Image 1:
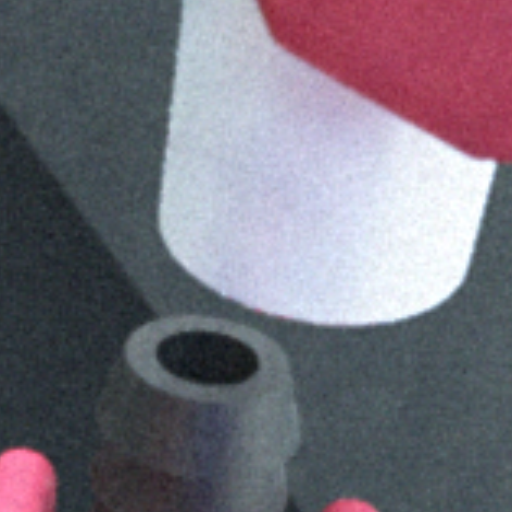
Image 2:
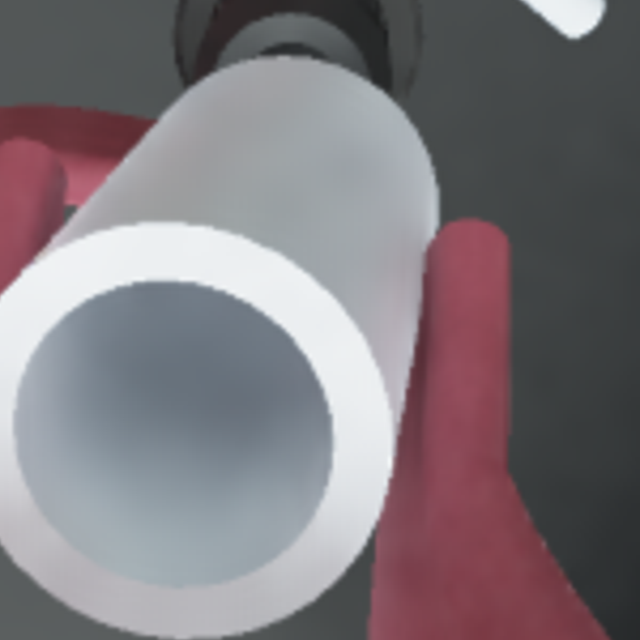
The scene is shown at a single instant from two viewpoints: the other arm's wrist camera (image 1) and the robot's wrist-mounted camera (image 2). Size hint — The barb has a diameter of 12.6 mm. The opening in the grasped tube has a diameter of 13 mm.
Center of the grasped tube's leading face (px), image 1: (312, 237)
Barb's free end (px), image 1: (207, 357)
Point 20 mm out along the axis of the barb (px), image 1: (257, 26)
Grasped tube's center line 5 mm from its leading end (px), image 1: (327, 158)
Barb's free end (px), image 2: (290, 93)
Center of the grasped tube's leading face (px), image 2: (286, 204)
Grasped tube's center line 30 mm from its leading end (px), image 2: (206, 365)
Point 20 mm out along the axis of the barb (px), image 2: (281, 169)
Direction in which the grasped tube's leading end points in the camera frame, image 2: [0.17, -0.24, 0.96]
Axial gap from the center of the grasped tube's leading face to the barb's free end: 8.3 mm
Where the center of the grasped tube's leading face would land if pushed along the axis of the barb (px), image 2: (290, 170)
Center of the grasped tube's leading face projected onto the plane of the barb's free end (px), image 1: (288, 363)

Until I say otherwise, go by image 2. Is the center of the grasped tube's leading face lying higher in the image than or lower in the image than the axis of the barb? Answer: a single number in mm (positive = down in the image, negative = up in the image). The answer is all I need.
4.9

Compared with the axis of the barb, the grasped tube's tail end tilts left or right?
Left

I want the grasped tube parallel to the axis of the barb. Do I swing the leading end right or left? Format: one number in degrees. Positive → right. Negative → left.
-5

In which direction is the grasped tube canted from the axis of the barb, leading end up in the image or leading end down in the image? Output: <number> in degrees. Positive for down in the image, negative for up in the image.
1

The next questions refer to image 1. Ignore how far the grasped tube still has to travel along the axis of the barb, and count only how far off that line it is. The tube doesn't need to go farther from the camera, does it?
No, it doesn't.

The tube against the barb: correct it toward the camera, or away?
toward the camera
